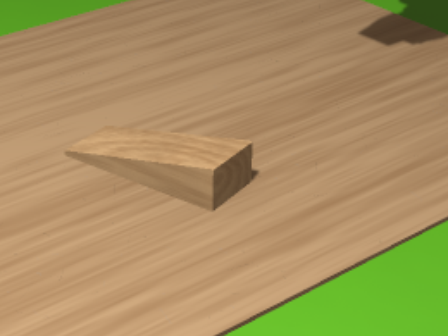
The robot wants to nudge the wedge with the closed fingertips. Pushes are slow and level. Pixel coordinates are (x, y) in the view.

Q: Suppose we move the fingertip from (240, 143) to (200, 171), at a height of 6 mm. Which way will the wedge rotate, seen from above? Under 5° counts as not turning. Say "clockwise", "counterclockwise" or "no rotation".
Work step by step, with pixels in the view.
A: In the view, it goes mostly left.
The center of mass is at (175, 161).
The push's line passes below the center of mass.
Pushing left, below the center of mass, turns it clockwise.
Answer: clockwise
